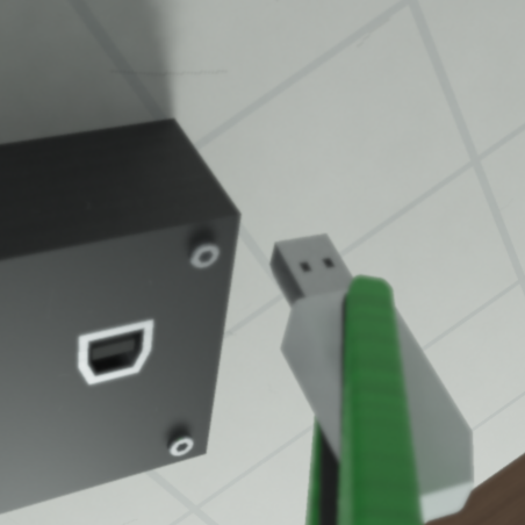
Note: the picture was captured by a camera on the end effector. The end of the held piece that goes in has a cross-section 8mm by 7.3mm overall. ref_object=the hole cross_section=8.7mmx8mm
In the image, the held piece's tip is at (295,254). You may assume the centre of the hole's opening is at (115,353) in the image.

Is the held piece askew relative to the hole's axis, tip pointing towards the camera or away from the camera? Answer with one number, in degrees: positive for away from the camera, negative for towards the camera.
-3
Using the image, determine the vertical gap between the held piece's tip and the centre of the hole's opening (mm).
7.0
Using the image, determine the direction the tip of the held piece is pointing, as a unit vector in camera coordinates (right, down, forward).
[-0.42, -0.72, 0.54]
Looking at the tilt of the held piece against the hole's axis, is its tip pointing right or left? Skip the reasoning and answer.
Right
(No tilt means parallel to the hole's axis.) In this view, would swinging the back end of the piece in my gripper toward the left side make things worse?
Yes
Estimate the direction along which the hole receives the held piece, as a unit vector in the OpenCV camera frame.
[-0.48, -0.66, 0.58]
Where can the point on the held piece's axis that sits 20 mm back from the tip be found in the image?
(355,359)
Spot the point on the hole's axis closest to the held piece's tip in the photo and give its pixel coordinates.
(132,386)
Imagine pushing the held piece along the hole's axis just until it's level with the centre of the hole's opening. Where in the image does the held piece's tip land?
(273,224)
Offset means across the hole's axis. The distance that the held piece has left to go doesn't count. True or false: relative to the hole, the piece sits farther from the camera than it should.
False
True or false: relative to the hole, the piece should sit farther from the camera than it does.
True
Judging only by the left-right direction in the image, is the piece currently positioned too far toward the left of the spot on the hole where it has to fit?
No
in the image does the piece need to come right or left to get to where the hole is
left
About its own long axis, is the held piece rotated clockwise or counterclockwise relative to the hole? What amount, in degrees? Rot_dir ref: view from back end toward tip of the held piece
1° clockwise
